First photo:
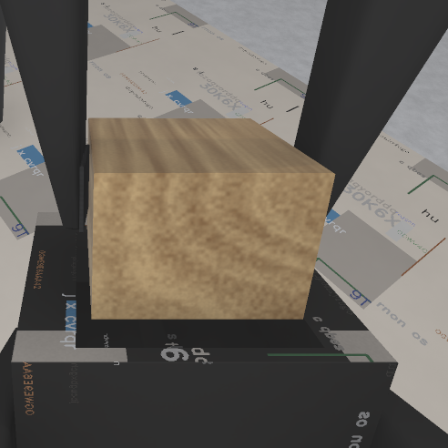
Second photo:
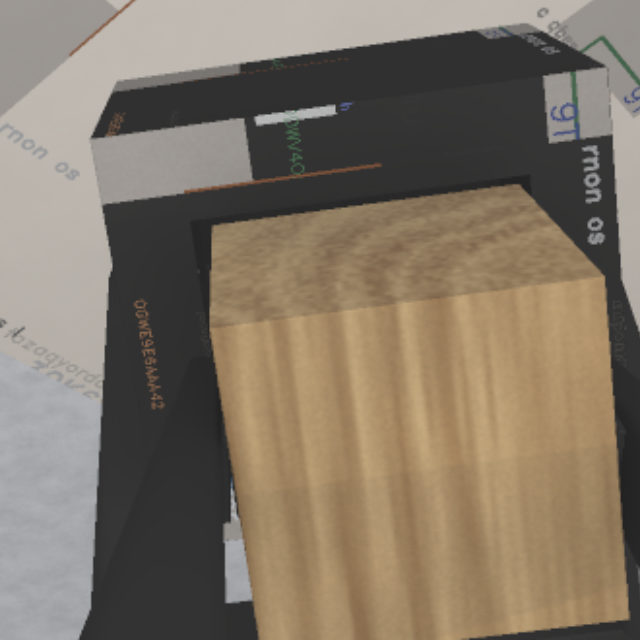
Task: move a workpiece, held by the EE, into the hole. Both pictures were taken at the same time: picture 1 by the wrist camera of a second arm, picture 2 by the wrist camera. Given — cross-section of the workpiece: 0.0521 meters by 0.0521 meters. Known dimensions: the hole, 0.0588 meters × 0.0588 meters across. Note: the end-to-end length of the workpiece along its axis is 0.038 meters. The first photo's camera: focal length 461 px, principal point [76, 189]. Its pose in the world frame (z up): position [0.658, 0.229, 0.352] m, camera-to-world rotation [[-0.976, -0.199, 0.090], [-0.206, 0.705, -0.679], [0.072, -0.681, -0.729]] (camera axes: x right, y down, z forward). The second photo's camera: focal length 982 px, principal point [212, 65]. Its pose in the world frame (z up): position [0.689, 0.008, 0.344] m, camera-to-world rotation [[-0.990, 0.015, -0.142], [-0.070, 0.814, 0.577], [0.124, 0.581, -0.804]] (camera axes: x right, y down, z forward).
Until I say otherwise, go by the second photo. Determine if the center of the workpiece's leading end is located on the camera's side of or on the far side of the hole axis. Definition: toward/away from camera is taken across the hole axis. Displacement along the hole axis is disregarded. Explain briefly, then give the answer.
The second photo: leading end at [381, 344], hole at [377, 353]
The first photo: leading end at [175, 264], hole at [175, 278]
Let g be the gap along the axis, d the offset away from the second photo's camera, and s the offset to the right in the second photo
s ≈ 1.1 mm
In the second photo it looks -1.1 mm out along the axis: 0.49 g + 0.87 d - 0.01 s = -1.1
In the first photo it looks 4.1 mm out along the axis: 0.84 g - 0.49 d + 0.22 s = 4.1
Solving: g = 2.9 mm, d = -2.9 mm
Answer: camera's side
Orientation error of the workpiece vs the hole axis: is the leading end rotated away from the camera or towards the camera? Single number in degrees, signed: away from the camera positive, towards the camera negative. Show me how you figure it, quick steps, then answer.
Leading end at [381, 344]
30 mm back along its center line: [414, 444]
If it were straight, that would be at [414, 445]
The difference has a component of 1.4 px towards the camera
At about 6.19 px/mm, that's 1.4 / 6.19 = 0.2 mm
Its back end leans asin(0.2 / 30) = 0° that way
Answer: 0
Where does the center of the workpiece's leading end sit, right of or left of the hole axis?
right
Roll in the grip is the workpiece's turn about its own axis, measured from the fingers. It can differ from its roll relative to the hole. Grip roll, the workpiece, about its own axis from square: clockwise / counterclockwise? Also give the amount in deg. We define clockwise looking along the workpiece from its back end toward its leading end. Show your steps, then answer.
Across its leading end, its midline runs from [233, 364] to [530, 325]
Square in the fingers, that would run from [232, 346] to [531, 342]
So it's rolled about 7° counterclockwise
Answer: 7° counterclockwise
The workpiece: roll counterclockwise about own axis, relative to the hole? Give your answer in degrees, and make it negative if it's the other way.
0
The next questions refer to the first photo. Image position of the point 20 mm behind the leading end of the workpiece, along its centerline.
[181, 203]
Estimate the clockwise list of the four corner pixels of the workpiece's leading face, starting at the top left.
[86, 225], [235, 225], [302, 319], [91, 319]
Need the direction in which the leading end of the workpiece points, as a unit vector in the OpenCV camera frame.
[0.00, 0.93, 0.37]
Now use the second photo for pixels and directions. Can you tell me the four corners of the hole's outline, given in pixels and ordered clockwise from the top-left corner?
[189, 220], [529, 174], [555, 478], [237, 517]
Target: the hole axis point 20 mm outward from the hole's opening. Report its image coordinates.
[397, 415]
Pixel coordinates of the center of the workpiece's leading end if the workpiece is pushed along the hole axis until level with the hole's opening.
[378, 337]
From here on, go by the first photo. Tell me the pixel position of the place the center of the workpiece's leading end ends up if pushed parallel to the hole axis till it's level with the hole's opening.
[175, 272]
